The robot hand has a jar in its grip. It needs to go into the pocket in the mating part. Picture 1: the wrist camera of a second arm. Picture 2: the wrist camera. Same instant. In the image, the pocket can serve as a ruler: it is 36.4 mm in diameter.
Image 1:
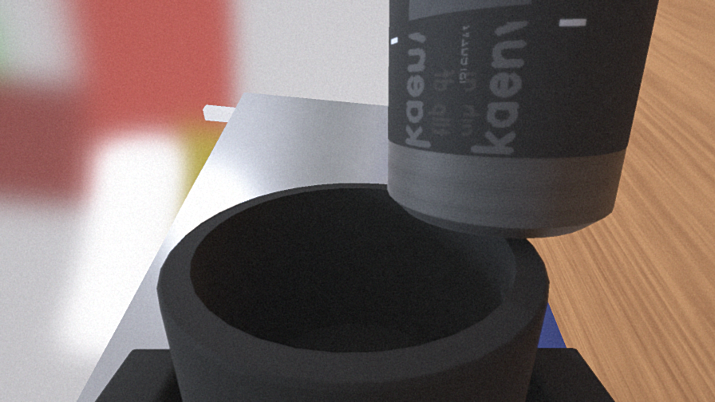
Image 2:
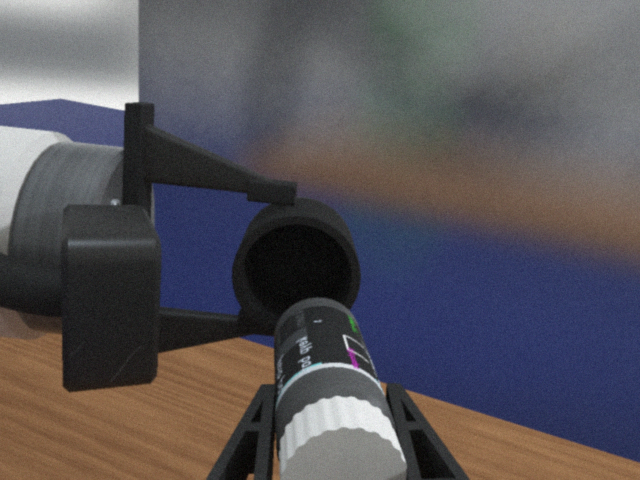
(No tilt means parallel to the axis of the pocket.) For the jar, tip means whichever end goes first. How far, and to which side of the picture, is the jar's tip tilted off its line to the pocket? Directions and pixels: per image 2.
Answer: 4° to the left
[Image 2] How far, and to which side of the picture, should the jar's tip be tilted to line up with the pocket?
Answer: 4° to the right
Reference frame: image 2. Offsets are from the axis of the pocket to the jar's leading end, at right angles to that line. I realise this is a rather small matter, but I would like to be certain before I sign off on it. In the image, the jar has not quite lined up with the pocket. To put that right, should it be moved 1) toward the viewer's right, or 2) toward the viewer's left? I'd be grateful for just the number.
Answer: 2
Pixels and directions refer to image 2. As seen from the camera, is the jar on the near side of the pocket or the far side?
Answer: far
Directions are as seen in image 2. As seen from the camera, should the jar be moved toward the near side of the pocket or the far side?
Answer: near
